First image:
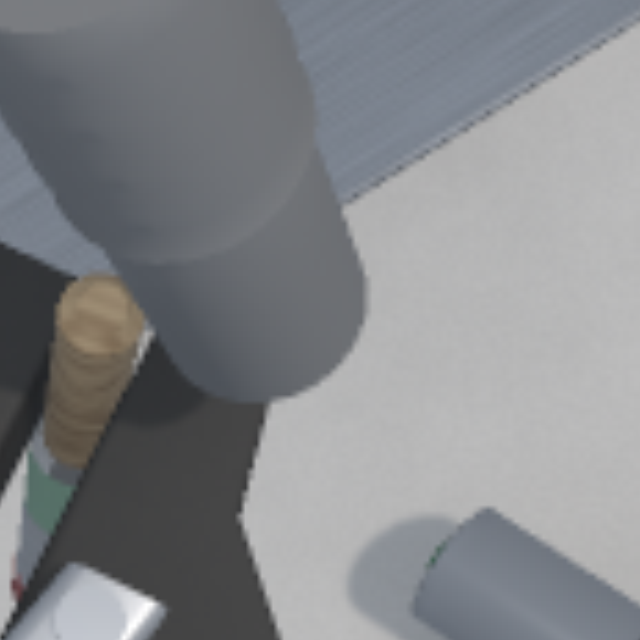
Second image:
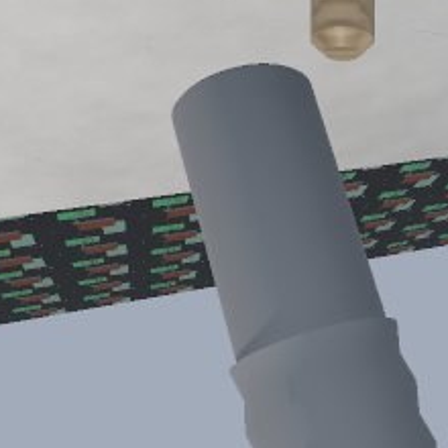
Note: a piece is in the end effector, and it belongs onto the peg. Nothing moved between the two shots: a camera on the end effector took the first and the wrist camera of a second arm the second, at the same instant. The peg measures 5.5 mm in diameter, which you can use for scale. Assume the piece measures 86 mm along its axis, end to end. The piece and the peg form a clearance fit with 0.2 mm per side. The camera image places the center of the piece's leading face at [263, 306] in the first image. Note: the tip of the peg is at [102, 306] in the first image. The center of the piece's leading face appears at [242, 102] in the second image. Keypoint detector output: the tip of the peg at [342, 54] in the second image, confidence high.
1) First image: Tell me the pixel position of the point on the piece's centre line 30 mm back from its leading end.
[145, 68]
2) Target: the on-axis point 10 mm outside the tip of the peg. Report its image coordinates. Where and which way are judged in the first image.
[114, 241]
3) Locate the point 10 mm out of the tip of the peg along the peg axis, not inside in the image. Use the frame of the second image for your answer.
[342, 168]
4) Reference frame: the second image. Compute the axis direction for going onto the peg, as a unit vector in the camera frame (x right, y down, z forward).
[-0.01, -0.99, 0.15]
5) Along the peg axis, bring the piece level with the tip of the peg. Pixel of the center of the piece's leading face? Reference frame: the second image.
[243, 68]
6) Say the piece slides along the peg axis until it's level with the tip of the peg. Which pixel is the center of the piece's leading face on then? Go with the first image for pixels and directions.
[256, 325]
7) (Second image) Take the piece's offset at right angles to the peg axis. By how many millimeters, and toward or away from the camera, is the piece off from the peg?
4.2 mm away from the camera.
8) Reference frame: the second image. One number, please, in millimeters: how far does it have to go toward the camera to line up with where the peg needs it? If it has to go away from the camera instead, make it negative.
+4.2 mm
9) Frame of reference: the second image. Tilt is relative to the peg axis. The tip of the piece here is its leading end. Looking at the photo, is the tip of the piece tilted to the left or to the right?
To the left.
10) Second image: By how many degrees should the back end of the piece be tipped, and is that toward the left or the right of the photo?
16.2°, toward the left.
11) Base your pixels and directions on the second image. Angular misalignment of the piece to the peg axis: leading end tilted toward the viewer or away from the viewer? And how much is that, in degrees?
away, 9.2°
